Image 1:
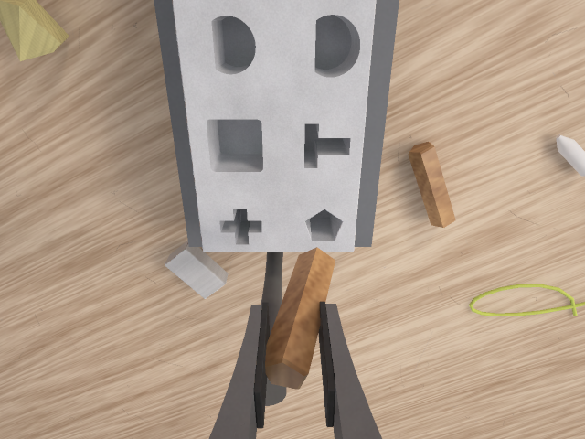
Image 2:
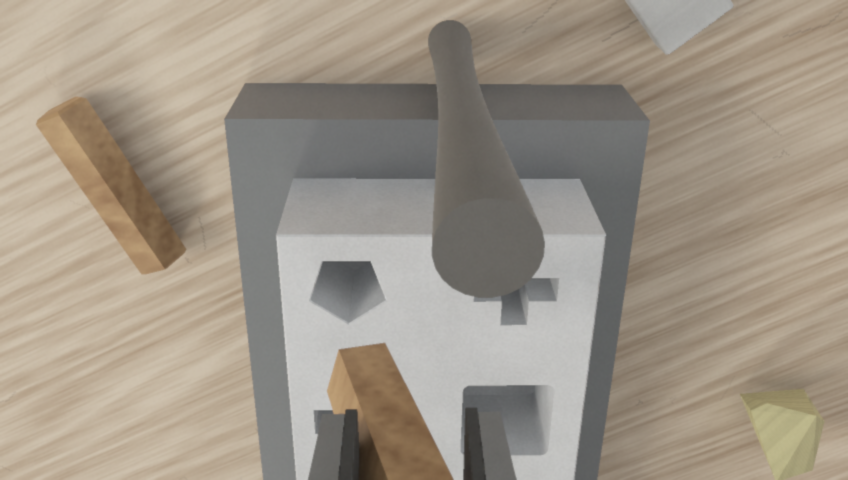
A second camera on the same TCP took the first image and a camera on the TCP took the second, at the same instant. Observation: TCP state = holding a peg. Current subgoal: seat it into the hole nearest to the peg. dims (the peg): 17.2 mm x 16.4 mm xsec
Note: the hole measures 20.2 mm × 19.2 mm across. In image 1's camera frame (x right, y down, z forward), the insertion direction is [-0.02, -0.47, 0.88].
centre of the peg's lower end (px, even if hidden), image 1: [317, 260]
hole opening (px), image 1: [323, 227]
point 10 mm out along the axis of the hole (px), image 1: [325, 236]
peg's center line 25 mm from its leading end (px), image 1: [305, 300]
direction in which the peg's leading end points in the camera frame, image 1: [0.23, -0.57, 0.79]
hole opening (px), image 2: [347, 290]
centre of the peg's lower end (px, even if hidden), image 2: [362, 372]
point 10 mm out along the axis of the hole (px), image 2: [345, 310]
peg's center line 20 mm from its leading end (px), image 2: [381, 418]
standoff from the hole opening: 34.3 mm
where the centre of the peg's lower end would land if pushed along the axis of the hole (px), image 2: [368, 293]
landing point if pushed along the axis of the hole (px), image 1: [313, 225]
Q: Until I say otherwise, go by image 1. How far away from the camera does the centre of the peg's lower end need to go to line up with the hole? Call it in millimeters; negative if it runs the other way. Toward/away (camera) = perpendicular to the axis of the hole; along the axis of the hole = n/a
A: 1.8
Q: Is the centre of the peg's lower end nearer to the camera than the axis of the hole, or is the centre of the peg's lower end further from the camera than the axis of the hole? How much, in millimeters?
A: 1.8 mm nearer
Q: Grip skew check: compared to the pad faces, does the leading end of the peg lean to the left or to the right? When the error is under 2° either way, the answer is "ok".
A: right
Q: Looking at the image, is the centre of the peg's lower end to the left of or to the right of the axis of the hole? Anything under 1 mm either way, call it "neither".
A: left
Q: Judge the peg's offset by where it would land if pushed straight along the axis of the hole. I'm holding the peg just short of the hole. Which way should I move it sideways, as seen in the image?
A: Right.
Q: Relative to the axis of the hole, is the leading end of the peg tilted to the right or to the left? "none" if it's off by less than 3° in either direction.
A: right
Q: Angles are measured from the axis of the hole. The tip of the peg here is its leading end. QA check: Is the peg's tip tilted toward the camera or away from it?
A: The tip is tilted 6° toward the camera.
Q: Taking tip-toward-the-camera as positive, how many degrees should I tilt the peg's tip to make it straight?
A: -6 degrees
